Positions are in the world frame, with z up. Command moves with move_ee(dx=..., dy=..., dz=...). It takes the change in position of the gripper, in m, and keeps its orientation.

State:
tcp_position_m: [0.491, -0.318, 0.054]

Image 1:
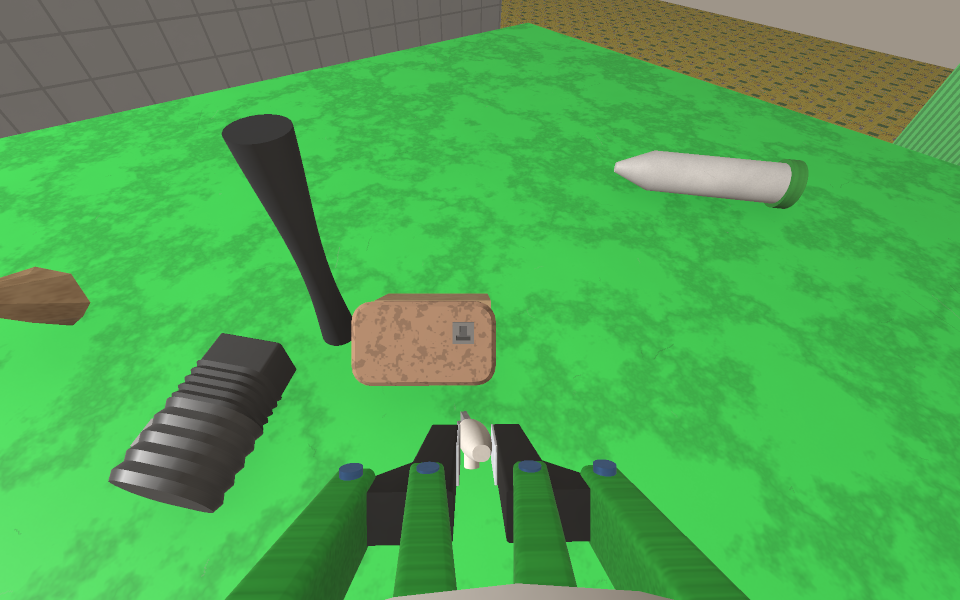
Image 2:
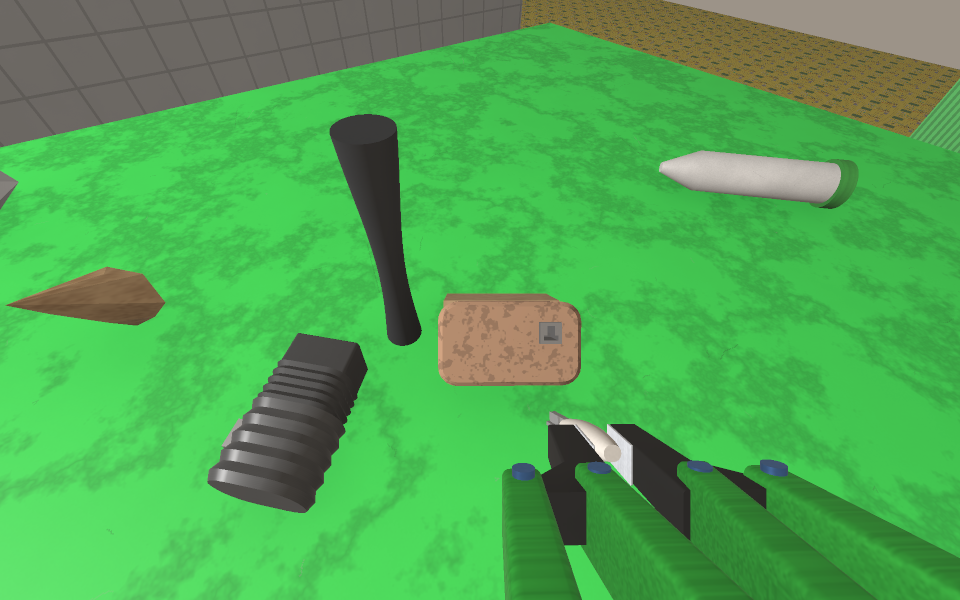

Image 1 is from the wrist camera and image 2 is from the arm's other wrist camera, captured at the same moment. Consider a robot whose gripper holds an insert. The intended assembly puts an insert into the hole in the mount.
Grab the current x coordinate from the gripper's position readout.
0.491 m
